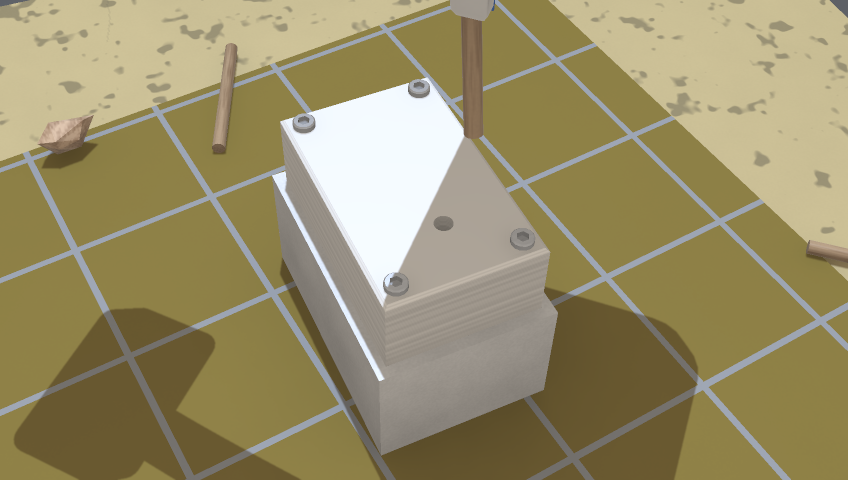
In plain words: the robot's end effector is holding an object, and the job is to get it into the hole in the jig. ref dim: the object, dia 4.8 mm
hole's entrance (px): (443, 223)
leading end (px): (473, 133)
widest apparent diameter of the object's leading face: 20 px
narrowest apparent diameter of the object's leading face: 11 px
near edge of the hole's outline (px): (443, 231)
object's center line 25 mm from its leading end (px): (471, 40)
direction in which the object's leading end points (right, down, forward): [0.04, 0.78, 0.62]
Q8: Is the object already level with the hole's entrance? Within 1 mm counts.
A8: no
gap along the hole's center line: 36 mm
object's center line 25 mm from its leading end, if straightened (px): (479, 52)
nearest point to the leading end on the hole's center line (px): (448, 126)
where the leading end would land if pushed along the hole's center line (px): (466, 230)
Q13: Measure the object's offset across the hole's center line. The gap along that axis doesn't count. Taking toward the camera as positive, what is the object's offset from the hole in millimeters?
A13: 2 mm
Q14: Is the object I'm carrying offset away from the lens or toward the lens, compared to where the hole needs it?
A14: It's offset toward the lens.
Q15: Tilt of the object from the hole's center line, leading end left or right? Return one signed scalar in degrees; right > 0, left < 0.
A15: +4
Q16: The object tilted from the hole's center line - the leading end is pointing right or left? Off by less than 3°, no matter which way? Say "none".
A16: right
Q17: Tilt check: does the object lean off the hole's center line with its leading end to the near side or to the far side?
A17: near side
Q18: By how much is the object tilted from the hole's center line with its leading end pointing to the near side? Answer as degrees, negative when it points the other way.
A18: +11
